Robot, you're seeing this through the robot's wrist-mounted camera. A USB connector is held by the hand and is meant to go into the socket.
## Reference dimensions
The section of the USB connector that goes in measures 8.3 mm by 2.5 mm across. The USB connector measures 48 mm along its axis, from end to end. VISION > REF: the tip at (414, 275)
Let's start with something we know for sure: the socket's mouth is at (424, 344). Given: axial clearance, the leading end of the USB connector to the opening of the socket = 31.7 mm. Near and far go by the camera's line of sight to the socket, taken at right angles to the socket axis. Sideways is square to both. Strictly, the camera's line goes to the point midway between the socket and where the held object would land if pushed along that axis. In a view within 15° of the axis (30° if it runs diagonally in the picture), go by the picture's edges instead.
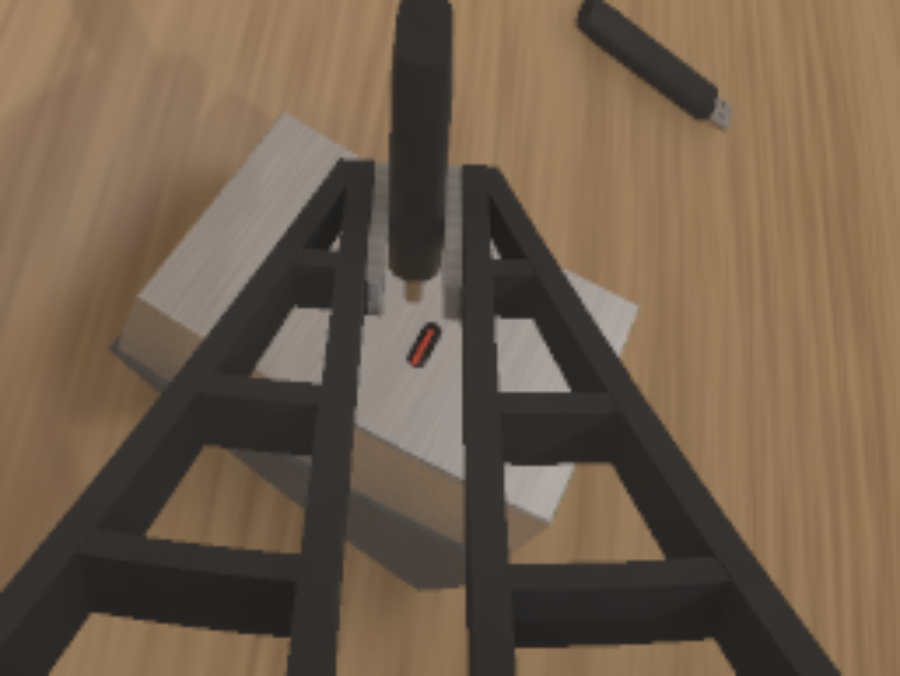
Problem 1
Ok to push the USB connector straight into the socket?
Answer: Not yet. Tilt the USB connector's rear end 15° right and 8° to the far side, pivoting on its tip. Turn it 23° clockwise, as seen from its rear end. Shift the USB connector 7 mm right and 12 mm to the far side. Then push it straight in.
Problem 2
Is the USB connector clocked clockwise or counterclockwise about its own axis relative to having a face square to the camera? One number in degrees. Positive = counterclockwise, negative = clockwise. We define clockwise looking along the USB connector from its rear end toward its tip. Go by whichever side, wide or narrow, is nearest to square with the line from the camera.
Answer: 0
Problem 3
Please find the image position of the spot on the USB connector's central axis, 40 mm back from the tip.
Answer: (422, 79)
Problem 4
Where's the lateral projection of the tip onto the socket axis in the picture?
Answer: (502, 243)
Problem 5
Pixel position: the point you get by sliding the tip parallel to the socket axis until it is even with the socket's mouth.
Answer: (344, 373)
